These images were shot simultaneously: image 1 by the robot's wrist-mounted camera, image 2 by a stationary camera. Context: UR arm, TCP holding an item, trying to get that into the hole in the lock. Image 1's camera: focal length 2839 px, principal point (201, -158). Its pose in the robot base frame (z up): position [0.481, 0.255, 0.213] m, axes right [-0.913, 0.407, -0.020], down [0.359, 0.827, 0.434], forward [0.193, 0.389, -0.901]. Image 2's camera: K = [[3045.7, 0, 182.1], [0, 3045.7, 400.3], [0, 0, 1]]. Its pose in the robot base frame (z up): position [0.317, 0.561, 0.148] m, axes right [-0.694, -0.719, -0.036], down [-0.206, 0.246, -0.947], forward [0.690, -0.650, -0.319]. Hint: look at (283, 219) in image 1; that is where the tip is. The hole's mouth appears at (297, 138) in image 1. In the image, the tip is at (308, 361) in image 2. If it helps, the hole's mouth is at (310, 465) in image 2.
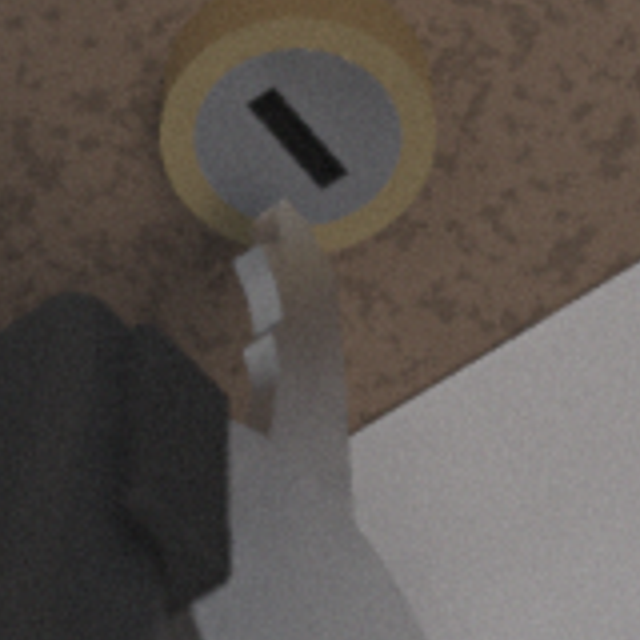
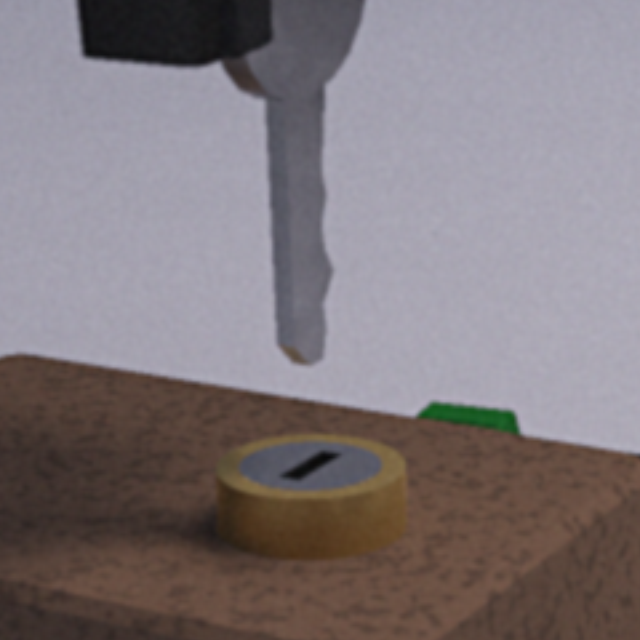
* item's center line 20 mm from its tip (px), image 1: (292, 410)
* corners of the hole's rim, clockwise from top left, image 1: (245, 104), (273, 85), (349, 172), (321, 190)
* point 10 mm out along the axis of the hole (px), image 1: (299, 217)
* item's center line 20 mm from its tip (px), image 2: (299, 170)
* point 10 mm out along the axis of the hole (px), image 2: (308, 372)
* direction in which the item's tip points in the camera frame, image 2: [0.06, 0.94, 0.35]
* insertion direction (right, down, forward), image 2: [0.04, 0.95, 0.32]
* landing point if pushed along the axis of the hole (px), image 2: (310, 462)
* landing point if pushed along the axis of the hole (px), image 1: (282, 133)
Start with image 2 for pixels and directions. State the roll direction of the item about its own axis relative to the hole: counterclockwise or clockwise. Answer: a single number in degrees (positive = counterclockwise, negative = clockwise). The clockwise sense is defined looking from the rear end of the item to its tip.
1
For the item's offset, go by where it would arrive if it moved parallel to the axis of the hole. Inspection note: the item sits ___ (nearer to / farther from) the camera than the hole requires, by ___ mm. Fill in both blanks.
Farther from, 1.1 mm
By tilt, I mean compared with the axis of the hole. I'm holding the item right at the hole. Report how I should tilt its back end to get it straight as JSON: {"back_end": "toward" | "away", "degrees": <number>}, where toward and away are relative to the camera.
{"back_end": "away", "degrees": 2}
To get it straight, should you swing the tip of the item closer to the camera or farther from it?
closer
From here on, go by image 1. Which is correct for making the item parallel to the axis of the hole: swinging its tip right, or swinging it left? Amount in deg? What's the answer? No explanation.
1° right
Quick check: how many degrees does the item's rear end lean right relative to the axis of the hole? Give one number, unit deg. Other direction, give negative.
1
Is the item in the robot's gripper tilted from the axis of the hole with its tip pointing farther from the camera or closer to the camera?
closer
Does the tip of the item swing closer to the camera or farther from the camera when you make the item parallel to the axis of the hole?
farther
